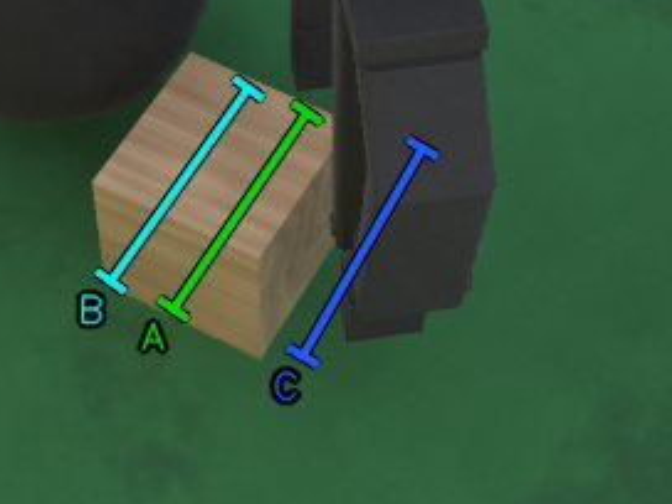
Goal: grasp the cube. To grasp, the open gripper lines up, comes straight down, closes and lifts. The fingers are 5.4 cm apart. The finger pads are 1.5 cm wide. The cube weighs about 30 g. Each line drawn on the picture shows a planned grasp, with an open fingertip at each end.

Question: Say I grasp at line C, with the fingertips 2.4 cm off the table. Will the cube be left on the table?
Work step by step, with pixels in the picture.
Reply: Open fingertips: (302, 355) and (422, 148)
Way in: clear.
Between the pads: nothing. They close 0.4 cm to the side of it.
Answer: Yes.
